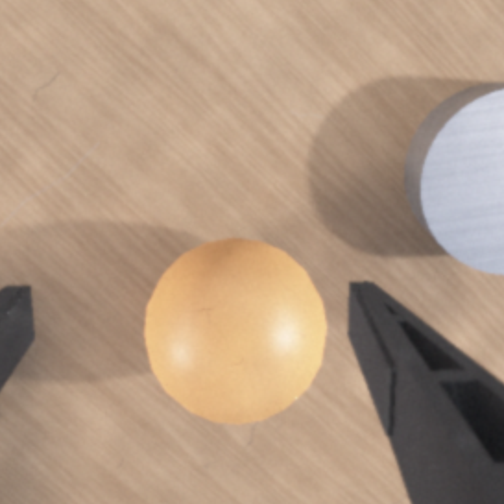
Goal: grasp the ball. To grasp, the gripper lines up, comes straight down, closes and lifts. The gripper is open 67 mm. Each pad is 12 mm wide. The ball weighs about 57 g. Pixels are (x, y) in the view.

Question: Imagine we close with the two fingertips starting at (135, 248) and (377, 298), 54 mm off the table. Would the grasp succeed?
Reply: No
